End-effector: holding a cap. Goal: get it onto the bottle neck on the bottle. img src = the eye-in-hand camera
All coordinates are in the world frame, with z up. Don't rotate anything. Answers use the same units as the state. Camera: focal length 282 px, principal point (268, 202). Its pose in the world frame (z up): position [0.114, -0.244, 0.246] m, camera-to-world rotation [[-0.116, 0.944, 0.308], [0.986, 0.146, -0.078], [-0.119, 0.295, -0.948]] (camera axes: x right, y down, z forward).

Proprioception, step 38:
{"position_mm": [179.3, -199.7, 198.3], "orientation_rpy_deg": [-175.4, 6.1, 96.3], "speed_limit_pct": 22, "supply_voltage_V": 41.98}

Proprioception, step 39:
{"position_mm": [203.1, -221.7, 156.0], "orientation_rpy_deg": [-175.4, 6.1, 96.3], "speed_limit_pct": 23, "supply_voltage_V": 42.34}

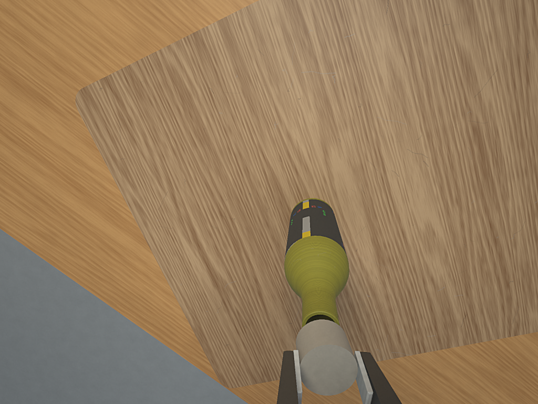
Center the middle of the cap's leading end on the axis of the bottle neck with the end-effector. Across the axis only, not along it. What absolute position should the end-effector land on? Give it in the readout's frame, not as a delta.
[202.3, -221.6, 156.0]
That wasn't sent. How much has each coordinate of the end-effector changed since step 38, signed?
[23.8, -22.0, -42.3]
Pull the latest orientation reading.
[-175.4, 6.1, 96.3]
